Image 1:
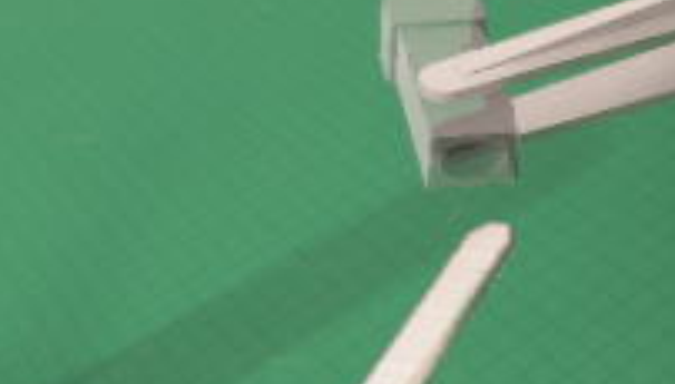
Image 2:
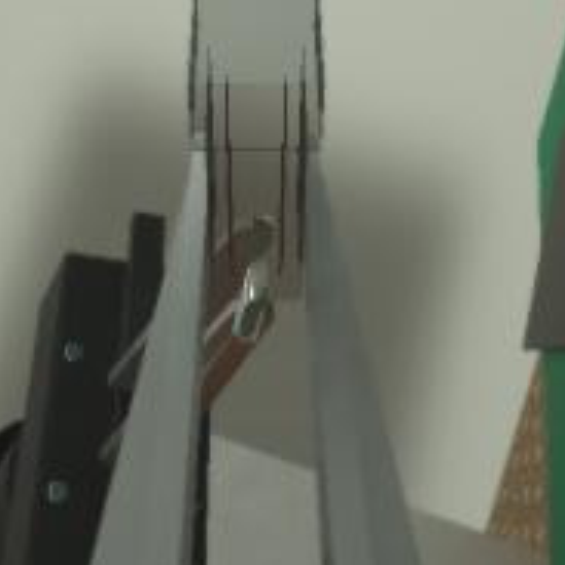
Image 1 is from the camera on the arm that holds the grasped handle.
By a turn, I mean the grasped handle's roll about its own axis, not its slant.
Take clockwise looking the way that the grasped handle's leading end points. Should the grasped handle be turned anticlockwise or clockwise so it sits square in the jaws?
clockwise
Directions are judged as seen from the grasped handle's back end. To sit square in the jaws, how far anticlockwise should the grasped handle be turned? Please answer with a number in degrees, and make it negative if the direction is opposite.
-17
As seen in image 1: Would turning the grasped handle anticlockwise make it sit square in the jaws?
no
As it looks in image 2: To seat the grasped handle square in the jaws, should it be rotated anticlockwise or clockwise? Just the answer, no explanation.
anticlockwise
